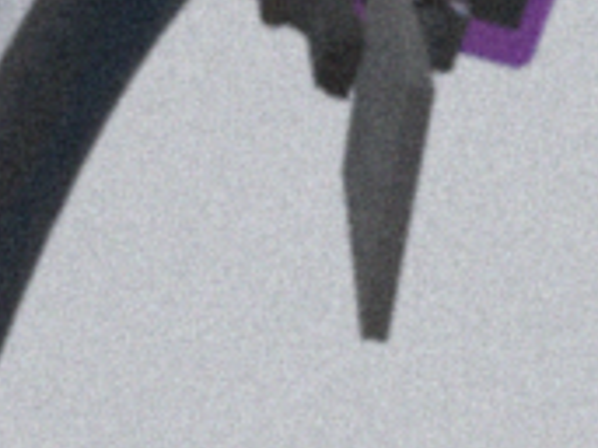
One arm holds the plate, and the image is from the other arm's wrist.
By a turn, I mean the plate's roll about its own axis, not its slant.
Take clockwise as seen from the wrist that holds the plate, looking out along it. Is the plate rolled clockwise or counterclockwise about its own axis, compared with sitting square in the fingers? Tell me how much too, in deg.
8° clockwise
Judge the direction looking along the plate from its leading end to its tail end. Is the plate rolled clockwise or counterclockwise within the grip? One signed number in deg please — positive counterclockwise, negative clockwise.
8
